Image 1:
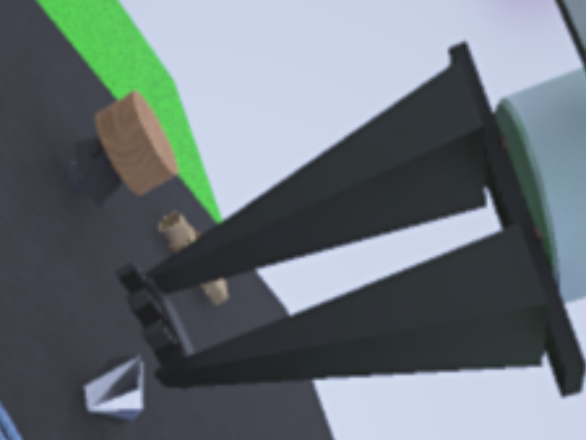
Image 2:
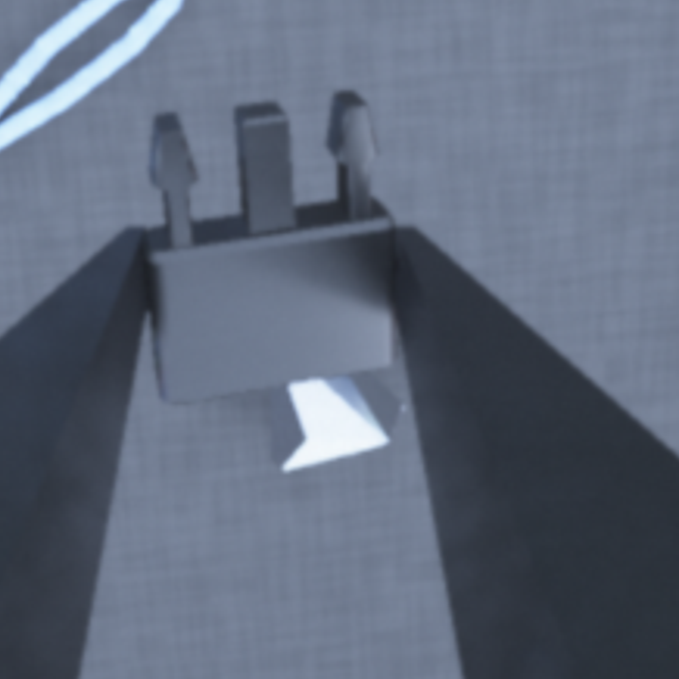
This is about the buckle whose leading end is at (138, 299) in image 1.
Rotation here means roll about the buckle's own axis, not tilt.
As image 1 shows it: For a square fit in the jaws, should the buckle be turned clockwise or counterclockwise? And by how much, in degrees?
12° clockwise
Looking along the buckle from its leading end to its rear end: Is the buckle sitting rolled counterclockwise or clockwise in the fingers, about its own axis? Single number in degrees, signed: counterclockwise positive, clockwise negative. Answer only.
12
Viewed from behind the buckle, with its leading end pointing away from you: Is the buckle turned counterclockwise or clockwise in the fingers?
clockwise
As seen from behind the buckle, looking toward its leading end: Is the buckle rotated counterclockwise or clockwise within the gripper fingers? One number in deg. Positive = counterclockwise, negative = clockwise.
-12
